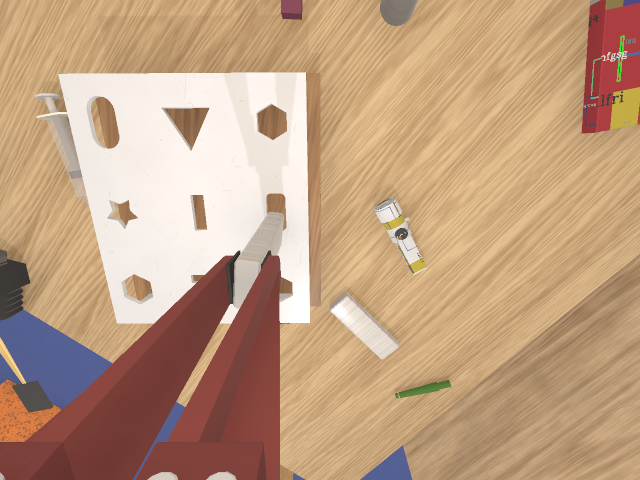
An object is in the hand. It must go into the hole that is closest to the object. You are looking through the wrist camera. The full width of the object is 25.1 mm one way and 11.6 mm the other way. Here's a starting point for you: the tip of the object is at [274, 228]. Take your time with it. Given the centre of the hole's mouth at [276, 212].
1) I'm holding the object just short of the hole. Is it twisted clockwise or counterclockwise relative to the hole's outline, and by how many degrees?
Clockwise, 8 degrees.
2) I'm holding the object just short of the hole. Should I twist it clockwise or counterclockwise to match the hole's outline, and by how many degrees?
Counterclockwise, 8 degrees.
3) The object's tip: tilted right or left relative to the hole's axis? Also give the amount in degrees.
Right, 1 deg
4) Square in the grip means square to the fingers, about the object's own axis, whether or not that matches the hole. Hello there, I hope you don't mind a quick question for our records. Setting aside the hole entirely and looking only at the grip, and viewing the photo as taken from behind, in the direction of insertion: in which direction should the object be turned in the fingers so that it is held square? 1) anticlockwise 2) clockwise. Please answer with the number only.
1
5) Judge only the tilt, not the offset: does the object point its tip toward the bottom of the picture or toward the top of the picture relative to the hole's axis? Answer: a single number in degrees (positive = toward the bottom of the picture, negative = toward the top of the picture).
-3
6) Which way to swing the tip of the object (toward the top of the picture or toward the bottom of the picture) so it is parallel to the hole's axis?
Down
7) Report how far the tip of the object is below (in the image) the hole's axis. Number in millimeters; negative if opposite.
10.7
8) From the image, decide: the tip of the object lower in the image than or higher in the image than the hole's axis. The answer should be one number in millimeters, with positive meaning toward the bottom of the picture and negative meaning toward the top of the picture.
10.7
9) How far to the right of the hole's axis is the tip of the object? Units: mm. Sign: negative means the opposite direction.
-0.7
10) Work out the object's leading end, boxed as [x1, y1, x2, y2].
[266, 212, 283, 244]
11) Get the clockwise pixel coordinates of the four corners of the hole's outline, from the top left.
[265, 193], [285, 193], [286, 230], [267, 230]
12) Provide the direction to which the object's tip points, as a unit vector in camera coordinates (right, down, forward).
[0.01, -0.35, 0.94]
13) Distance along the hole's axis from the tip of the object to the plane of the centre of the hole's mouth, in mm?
Can't tell exactly from nearly end-on: roughly 0 to 13 mm. A side view would help.
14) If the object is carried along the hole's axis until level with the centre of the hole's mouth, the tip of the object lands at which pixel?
[276, 227]
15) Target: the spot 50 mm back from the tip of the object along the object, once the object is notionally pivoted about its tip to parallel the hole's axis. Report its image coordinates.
[261, 252]
